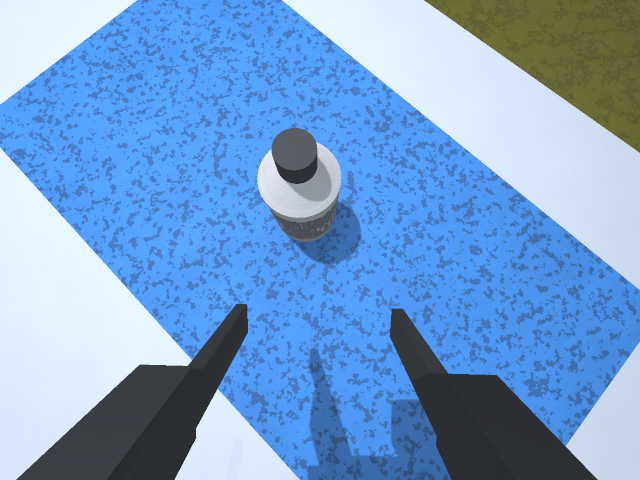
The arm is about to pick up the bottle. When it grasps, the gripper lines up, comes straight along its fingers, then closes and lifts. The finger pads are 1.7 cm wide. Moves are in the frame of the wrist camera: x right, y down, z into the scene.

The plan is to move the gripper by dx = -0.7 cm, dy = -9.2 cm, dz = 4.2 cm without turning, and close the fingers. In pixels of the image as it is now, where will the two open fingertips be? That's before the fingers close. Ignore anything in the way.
(253, 165) and (363, 168)

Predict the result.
It's held firmly, and lifts cleanly.

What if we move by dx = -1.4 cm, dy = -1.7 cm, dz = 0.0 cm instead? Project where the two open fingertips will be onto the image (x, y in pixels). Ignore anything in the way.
(222, 287) and (364, 291)

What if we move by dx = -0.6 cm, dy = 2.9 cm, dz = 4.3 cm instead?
(254, 343) and (365, 346)

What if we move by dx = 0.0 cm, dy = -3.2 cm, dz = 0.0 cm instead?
(248, 257) and (390, 261)

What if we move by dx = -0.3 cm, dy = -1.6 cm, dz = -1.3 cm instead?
(234, 292) and (390, 296)

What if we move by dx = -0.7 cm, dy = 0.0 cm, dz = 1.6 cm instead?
(242, 311) and (371, 314)

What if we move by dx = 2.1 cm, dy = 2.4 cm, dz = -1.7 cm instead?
(283, 379) and (444, 384)

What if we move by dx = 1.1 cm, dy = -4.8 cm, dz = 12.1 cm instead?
(291, 233) and (369, 235)
